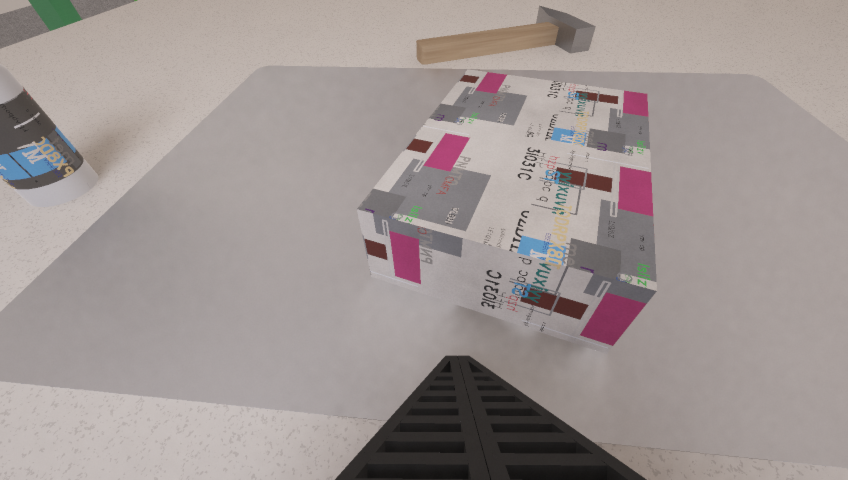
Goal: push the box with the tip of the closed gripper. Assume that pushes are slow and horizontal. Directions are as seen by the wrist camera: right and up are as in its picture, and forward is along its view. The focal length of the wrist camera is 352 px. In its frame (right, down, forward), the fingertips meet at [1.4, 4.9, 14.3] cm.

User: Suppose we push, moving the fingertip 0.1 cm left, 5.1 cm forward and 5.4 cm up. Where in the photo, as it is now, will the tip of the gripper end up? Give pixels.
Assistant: [447, 230]

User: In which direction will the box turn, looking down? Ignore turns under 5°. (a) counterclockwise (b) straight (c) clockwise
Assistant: c
